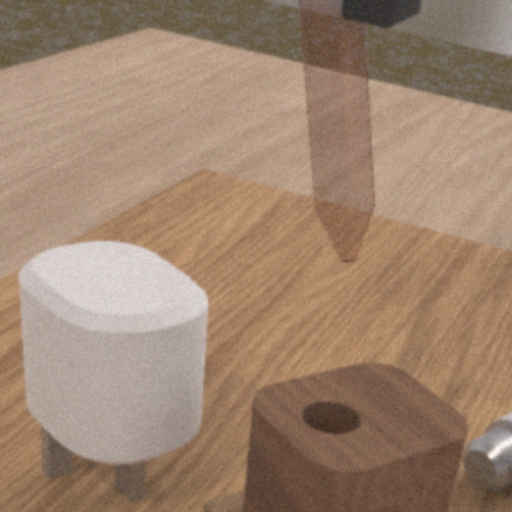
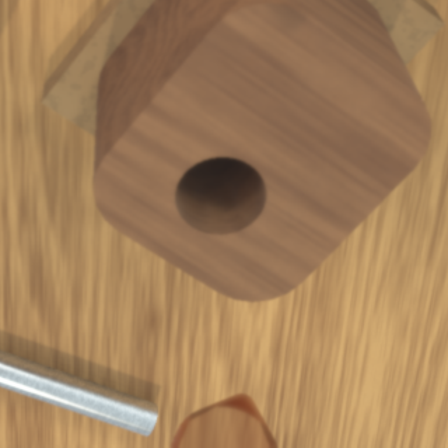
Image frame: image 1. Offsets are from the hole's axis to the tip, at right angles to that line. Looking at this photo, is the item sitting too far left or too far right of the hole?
It's sitting too far left.
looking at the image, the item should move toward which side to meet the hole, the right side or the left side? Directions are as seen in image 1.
the right side
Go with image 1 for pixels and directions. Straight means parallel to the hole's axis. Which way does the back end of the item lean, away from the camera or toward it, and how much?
Away from the camera, 14 degrees.
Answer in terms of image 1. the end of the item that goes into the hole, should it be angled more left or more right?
left
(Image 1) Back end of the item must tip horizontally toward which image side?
Right
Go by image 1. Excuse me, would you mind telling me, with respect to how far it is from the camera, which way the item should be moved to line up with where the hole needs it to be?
Farther from the camera
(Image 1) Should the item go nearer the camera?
No
